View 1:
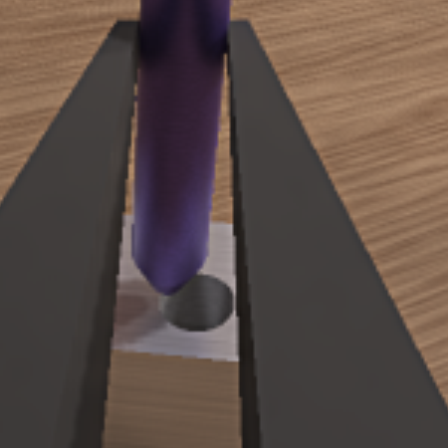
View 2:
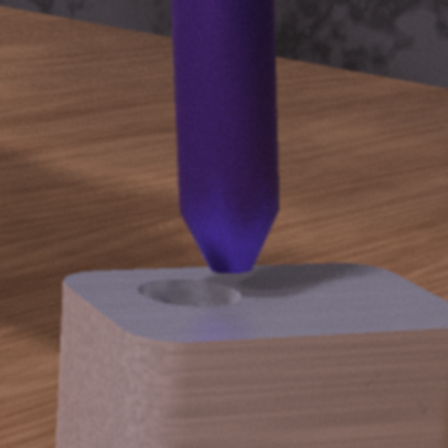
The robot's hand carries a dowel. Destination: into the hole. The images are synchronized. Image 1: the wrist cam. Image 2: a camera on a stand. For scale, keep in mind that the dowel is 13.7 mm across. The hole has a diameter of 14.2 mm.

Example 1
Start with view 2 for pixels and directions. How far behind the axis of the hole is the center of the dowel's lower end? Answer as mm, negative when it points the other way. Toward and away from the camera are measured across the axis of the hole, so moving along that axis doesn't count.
1.7
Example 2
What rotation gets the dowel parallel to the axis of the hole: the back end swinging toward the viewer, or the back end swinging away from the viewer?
Toward
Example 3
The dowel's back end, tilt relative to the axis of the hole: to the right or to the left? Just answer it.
Left
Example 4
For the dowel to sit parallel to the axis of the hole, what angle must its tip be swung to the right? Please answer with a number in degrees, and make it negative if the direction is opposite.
-6
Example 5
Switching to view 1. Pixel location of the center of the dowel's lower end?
[167, 282]
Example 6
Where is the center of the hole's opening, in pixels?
[197, 301]
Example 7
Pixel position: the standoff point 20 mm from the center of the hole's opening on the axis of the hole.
[196, 216]
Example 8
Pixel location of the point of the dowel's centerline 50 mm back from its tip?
[181, 65]
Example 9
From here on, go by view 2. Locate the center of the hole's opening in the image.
[189, 292]
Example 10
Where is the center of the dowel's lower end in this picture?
[231, 269]
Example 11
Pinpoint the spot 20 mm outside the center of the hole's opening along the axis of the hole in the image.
[199, 148]
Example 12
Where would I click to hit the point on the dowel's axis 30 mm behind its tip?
[224, 47]
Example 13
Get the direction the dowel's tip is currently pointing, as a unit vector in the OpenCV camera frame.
[0.02, 0.96, 0.29]
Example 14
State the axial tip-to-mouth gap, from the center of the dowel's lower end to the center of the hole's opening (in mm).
3.3 mm
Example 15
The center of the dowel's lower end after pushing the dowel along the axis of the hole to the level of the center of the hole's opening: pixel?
[229, 292]
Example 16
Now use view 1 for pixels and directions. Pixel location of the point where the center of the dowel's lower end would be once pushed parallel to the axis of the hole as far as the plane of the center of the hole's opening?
[167, 295]
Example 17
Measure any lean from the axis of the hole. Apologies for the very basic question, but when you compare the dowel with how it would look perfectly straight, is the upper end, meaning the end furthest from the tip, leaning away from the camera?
No
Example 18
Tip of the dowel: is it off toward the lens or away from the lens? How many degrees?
Away from the lens, 6°
